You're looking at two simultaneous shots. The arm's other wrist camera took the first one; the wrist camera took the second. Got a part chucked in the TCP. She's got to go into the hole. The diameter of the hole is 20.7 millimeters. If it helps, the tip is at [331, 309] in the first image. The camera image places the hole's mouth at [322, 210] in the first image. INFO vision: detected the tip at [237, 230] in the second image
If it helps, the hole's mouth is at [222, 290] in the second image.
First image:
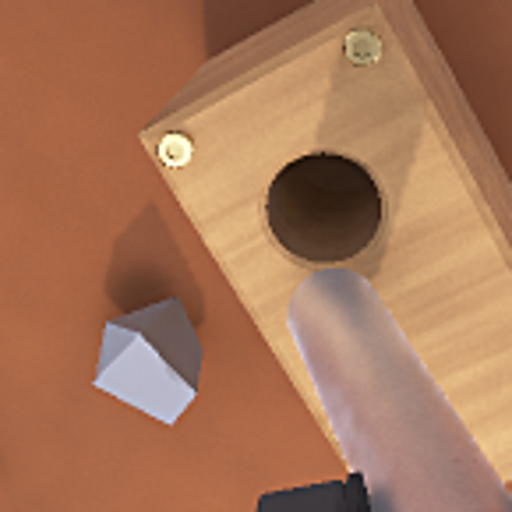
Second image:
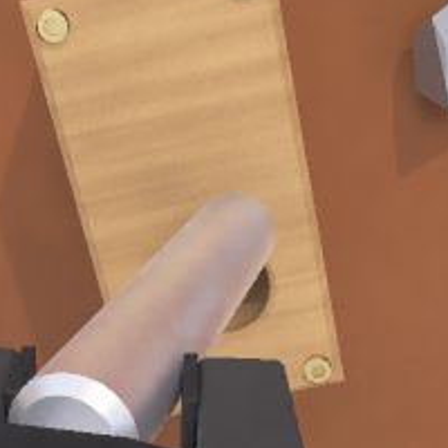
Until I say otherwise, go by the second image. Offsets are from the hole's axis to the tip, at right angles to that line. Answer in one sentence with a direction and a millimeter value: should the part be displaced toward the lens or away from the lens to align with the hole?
It should be displaced 15.1 mm away from the lens.
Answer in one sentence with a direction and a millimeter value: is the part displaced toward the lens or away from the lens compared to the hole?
It is displaced 15.1 mm toward the lens.
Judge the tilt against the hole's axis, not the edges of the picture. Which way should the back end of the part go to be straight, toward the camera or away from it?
Away from the camera, by 3°.
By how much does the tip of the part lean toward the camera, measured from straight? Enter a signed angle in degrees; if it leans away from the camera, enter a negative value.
-3°
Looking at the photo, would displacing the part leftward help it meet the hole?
Yes
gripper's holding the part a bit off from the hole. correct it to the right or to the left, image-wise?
to the left
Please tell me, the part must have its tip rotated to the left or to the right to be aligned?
To the left.
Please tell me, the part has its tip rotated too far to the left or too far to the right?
Too far to the right.
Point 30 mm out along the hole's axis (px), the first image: [307, 267]
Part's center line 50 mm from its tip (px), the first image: [394, 423]
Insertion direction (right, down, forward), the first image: [0.05, -0.50, 0.86]
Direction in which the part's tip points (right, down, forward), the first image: [-0.20, -0.45, 0.87]
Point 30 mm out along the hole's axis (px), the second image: [227, 346]
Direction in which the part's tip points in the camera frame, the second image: [0.27, -0.41, 0.87]
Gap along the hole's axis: 7.9 mm
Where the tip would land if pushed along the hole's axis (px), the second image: [235, 219]
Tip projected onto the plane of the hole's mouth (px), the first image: [335, 293]
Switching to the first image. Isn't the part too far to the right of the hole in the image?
Yes
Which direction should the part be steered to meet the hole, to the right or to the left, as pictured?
It should be steered to the left.
